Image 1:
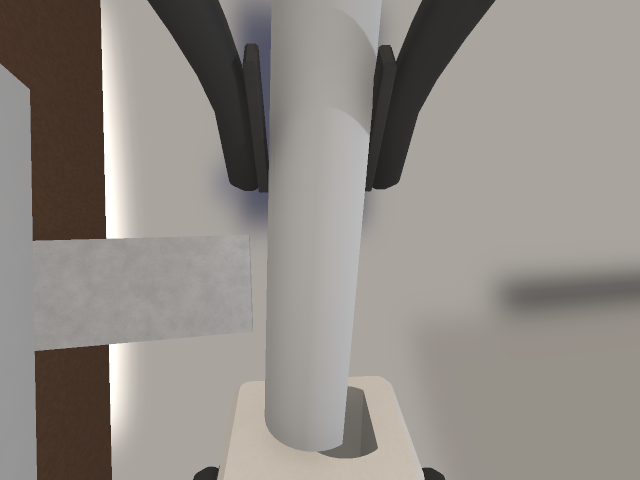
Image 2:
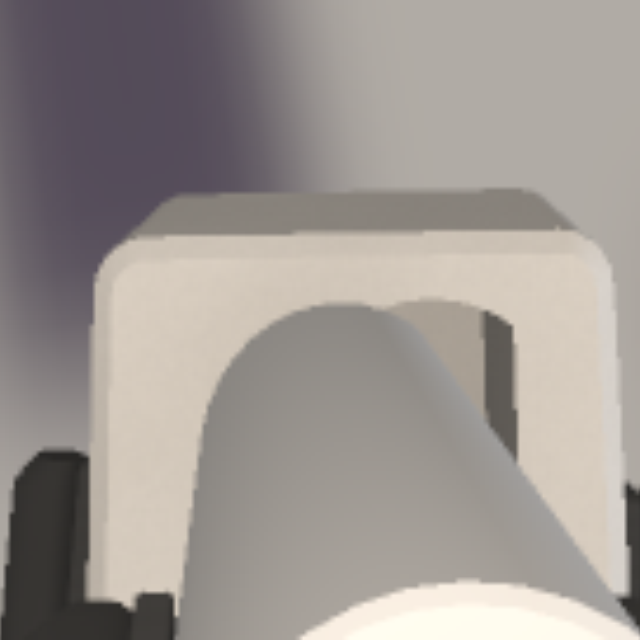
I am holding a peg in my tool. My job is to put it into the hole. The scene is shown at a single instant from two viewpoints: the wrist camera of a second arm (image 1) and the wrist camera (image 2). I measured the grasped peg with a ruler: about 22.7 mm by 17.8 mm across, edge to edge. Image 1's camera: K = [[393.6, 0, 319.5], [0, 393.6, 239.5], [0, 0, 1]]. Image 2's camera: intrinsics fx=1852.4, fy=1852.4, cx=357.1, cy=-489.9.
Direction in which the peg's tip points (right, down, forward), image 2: [-0.06, 0.30, 0.95]
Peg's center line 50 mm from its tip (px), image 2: (384, 621)
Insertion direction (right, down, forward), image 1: [0.00, 0.94, 0.33]
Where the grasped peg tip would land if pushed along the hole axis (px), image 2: (340, 451)
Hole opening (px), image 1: (342, 418)
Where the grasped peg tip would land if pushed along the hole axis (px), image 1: (311, 418)
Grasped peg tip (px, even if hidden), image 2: (340, 453)
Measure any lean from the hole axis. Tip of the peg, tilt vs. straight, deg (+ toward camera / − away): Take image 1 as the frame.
2°
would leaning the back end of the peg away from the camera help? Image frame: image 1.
no
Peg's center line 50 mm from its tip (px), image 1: (323, 217)
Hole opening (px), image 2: (433, 454)
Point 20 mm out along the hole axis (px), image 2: (446, 517)
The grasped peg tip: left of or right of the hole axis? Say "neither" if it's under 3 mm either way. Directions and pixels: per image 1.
Left
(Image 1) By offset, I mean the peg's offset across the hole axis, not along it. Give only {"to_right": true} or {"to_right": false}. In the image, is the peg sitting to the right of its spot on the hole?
{"to_right": false}
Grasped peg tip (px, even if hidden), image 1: (311, 416)
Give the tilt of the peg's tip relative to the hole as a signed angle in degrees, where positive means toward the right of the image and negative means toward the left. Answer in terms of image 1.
-3°
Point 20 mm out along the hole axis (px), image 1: (344, 348)
